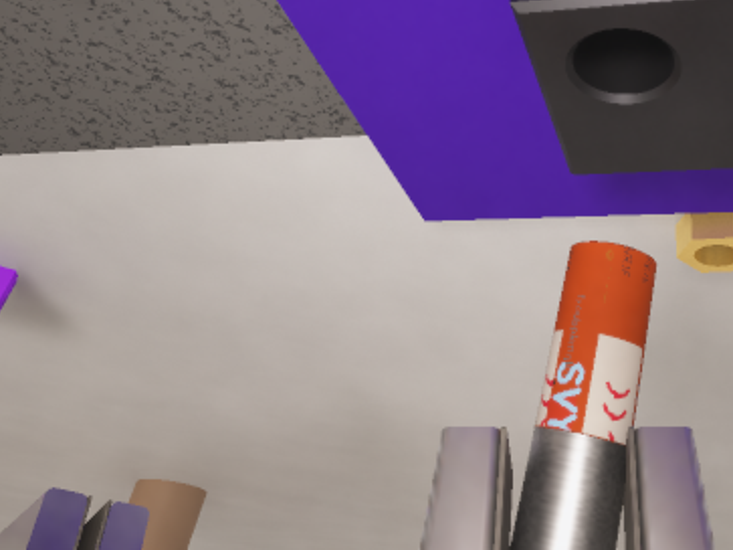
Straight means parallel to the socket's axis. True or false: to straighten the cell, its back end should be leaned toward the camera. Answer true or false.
true
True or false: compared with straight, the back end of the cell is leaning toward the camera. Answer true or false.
false
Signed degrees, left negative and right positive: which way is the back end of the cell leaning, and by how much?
-7°
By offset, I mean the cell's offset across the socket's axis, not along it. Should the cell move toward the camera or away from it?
toward
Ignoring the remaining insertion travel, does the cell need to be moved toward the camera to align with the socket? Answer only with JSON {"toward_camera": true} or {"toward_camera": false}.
{"toward_camera": true}
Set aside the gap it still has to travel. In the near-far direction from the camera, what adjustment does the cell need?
Move it nearer the camera.
